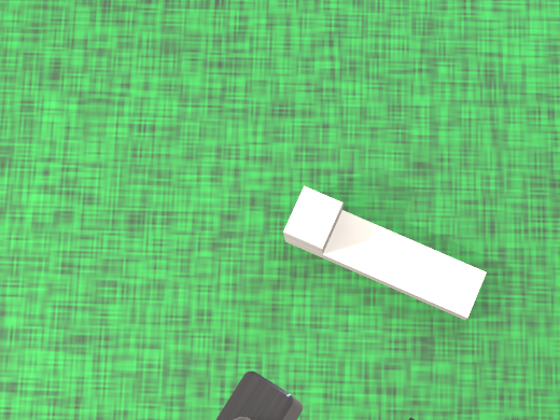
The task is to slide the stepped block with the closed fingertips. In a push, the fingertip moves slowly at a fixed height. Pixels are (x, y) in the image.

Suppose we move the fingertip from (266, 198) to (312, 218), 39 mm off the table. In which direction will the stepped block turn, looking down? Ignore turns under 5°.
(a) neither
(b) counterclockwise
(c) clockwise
a

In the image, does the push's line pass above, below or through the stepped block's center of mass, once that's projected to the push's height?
Through it

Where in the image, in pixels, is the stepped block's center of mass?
(366, 247)

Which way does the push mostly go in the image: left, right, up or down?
right
